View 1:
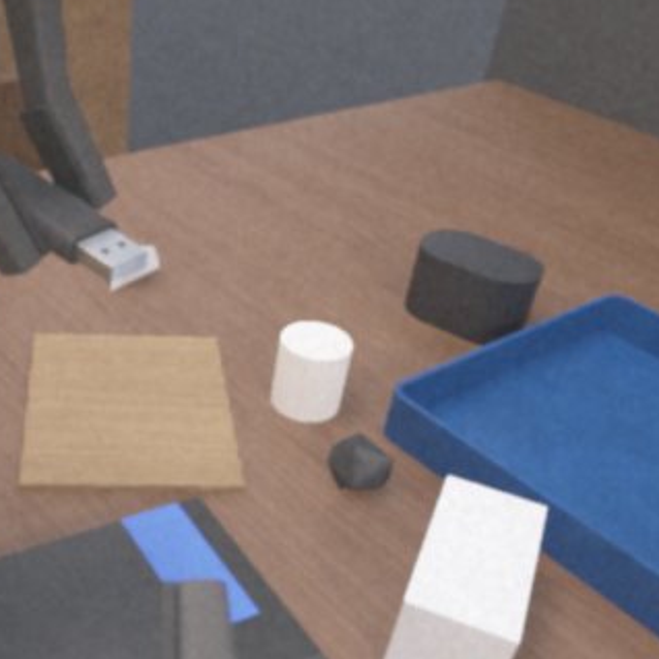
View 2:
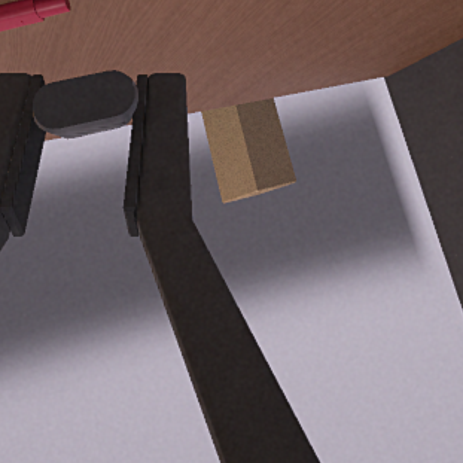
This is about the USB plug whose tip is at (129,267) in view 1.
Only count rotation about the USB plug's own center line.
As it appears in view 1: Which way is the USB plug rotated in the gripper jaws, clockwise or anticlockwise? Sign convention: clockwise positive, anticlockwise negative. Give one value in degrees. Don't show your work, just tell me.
13

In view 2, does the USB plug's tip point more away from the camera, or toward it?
away
